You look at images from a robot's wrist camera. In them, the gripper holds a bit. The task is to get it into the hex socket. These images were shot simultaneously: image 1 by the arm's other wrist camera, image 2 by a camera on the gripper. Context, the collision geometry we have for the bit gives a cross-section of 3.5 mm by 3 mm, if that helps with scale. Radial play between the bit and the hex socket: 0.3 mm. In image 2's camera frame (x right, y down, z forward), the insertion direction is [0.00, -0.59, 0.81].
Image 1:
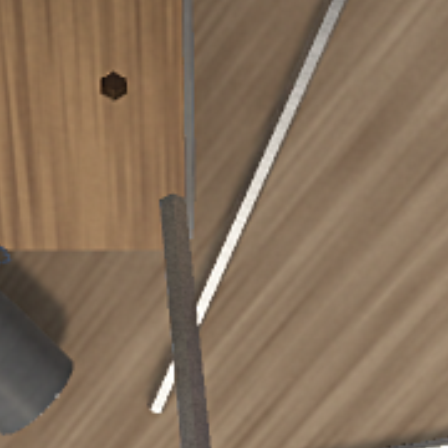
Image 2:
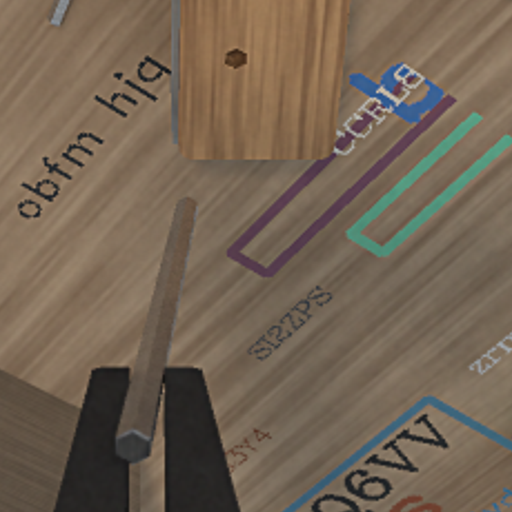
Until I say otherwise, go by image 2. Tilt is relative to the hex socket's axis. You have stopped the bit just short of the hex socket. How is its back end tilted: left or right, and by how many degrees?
Left, 3°

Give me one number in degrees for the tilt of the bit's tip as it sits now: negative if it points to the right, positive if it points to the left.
-3°
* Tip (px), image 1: (172, 202)
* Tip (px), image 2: (187, 206)
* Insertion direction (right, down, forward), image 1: [0.00, -0.55, 0.84]
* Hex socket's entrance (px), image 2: (235, 59)
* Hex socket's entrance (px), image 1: (113, 86)
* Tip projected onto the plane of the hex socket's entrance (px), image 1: (181, 84)
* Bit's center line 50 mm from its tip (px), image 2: (161, 320)
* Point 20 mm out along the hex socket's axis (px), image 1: (103, 136)

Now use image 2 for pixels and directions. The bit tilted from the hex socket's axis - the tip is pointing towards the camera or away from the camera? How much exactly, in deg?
Away, 23 degrees

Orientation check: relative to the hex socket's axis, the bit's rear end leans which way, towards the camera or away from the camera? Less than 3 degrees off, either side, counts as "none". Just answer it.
Towards
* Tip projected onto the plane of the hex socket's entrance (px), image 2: (180, 60)
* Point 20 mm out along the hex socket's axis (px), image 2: (242, 121)

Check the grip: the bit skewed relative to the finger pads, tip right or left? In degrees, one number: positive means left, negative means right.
-5
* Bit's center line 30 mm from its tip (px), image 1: (191, 407)
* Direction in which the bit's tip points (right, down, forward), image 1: [-0.09, -0.82, 0.56]

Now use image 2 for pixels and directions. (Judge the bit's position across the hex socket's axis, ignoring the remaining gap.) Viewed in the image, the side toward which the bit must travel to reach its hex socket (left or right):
Right

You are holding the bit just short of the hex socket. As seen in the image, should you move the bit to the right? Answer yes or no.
Yes

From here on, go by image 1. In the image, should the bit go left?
Yes

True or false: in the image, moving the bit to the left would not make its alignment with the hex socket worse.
True
